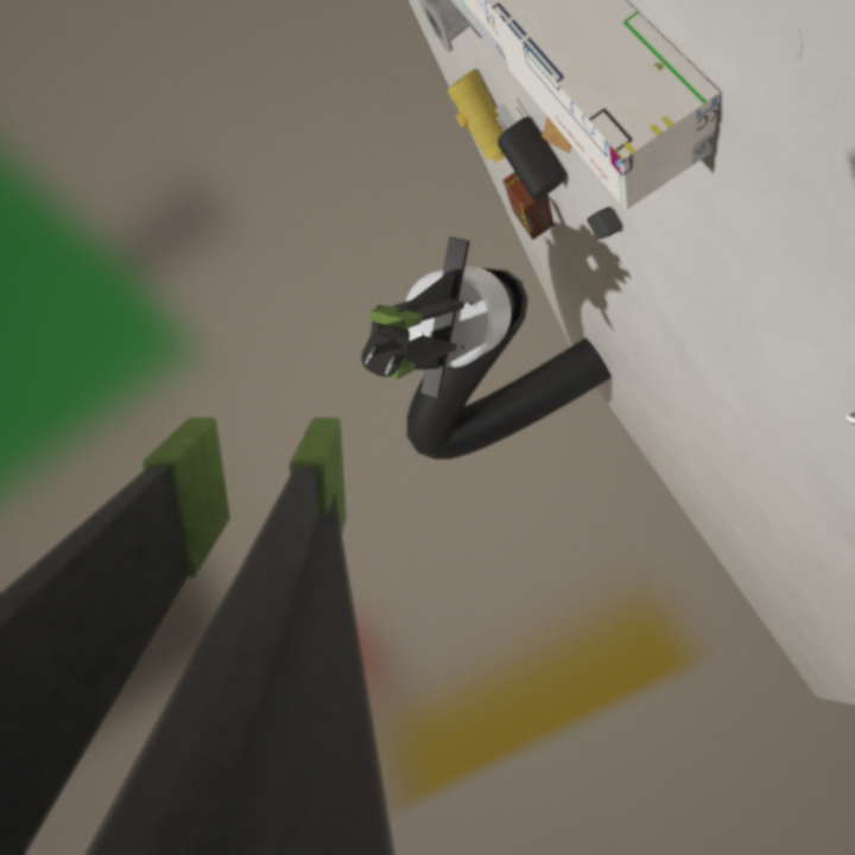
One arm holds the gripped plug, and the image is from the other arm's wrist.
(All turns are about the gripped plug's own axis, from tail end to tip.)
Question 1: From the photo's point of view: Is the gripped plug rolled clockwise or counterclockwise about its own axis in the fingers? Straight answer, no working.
Clockwise
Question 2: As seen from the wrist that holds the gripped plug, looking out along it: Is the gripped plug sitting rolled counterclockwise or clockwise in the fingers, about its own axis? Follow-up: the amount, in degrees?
17° counterclockwise
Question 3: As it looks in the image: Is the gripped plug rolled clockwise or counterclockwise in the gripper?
Clockwise
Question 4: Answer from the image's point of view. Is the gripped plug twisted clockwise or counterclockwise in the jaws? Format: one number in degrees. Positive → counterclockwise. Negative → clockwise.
-17
